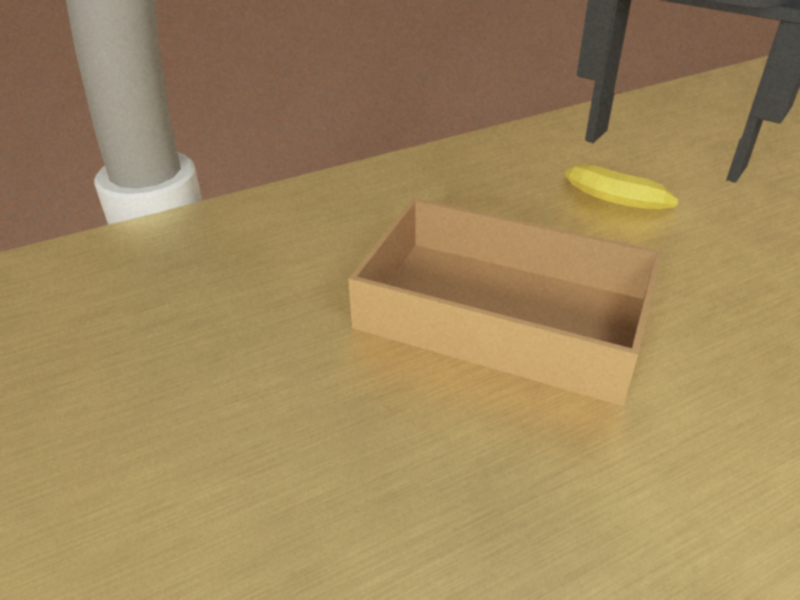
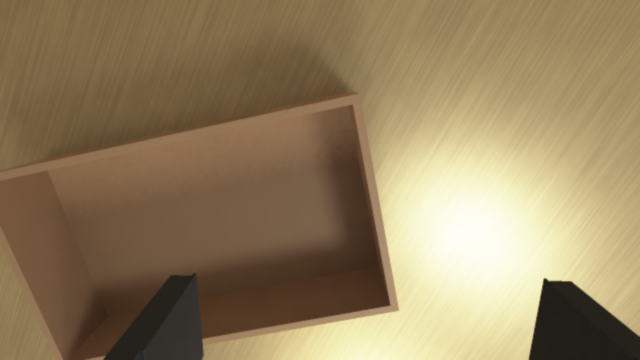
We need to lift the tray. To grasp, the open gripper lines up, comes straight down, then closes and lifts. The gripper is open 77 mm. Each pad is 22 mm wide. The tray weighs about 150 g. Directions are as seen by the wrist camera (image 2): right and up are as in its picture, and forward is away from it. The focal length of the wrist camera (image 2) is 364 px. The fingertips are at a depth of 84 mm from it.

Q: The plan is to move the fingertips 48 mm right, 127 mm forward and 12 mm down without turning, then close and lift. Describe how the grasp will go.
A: It's held firmly, and lifts cleanly.

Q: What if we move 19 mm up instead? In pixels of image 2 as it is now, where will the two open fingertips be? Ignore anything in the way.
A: (200, 233) and (535, 237)
